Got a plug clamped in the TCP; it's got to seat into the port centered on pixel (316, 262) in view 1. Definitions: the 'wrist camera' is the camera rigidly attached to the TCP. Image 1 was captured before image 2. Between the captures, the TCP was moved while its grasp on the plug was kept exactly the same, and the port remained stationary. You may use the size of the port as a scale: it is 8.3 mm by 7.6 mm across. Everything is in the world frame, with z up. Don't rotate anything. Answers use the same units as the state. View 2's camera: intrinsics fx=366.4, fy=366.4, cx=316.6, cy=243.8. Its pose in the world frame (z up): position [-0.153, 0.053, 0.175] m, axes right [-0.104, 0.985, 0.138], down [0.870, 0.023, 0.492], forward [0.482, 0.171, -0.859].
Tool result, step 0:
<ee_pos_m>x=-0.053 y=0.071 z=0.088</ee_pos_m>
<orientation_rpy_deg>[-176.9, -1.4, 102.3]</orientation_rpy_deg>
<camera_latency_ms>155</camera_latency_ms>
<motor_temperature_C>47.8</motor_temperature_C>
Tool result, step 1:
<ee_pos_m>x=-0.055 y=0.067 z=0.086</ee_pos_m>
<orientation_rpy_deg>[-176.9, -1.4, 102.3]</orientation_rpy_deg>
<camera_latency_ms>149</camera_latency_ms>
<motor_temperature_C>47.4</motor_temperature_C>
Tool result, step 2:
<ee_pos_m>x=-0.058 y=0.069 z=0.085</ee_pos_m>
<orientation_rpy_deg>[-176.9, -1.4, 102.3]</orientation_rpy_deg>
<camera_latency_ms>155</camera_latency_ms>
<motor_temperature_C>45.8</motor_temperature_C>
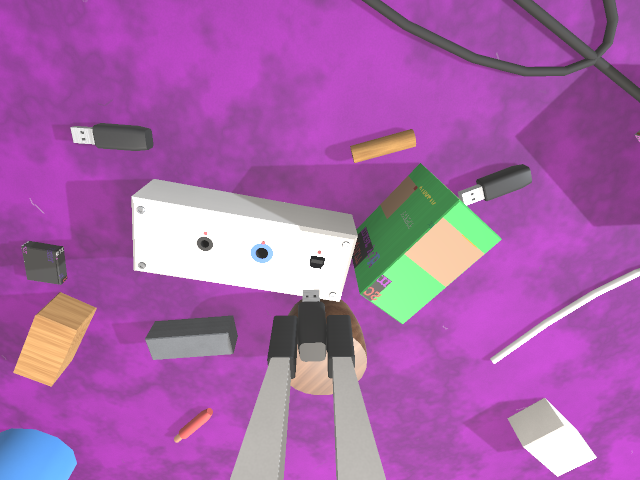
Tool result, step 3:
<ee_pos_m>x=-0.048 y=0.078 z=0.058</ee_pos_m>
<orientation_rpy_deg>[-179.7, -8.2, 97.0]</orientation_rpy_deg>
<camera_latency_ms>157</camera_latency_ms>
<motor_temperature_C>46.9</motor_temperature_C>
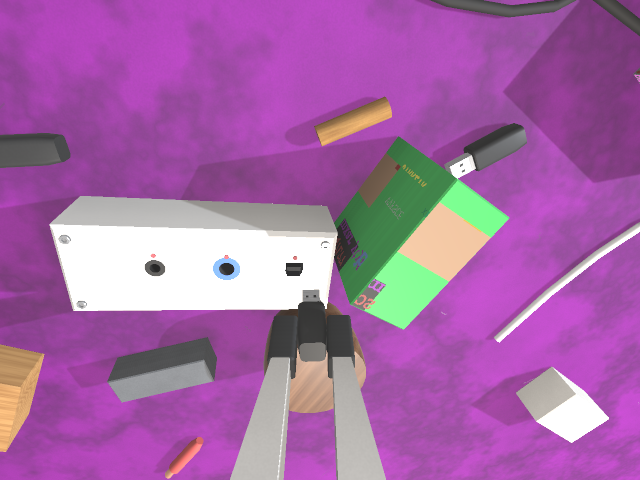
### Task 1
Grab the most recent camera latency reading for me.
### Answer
157 ms

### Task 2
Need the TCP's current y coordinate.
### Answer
0.078 m
